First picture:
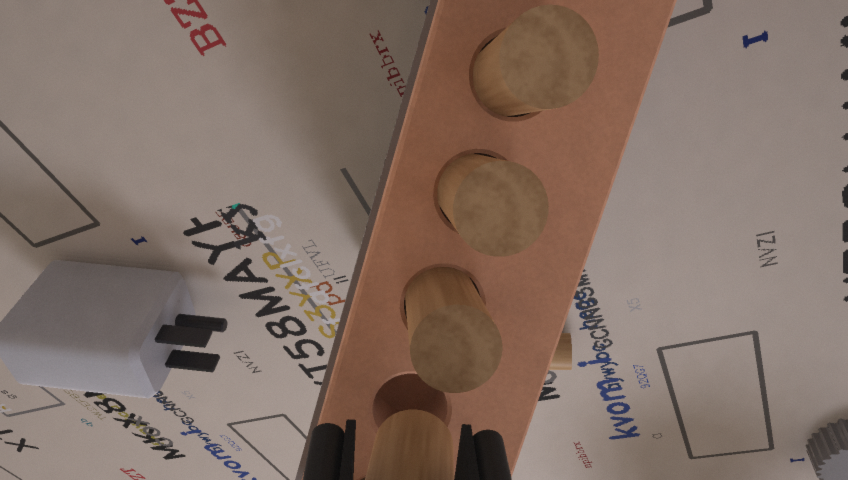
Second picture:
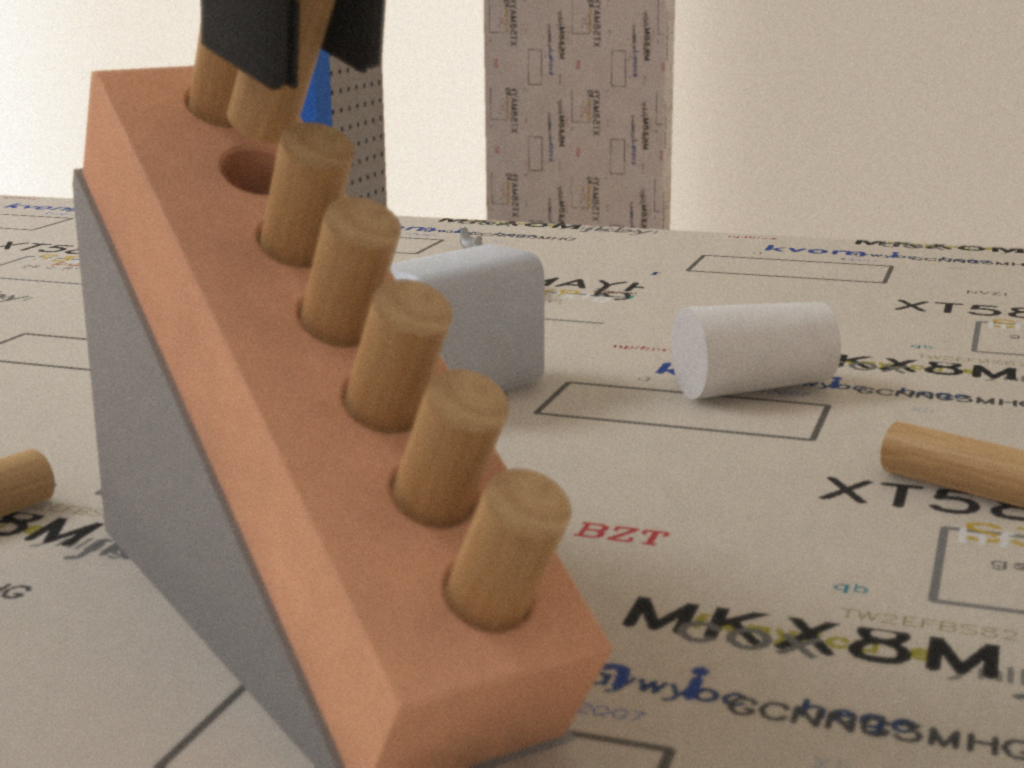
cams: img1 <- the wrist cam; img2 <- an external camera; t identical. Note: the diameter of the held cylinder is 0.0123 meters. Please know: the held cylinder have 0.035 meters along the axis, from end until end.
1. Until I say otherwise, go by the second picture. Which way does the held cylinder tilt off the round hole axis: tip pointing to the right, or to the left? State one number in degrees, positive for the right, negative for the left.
-4.3
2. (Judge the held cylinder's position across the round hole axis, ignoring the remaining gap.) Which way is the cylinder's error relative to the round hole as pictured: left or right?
Left
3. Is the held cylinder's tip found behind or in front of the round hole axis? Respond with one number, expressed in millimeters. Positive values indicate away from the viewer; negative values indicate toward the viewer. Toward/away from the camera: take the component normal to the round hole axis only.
0.6
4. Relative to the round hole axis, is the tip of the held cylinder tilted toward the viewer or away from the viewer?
toward
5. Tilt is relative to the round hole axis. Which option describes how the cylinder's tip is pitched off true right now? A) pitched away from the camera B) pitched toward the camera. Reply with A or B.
B
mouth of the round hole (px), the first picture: (410, 410)
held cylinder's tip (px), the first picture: (413, 446)
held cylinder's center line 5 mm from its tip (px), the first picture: (411, 463)
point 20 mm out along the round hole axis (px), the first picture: (414, 475)
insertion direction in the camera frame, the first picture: [-0.05, -0.18, 0.98]
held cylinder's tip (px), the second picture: (261, 121)
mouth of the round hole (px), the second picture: (257, 169)
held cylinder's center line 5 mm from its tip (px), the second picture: (268, 98)
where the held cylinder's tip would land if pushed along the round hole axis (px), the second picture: (253, 166)
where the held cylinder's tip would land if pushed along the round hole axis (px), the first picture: (411, 416)
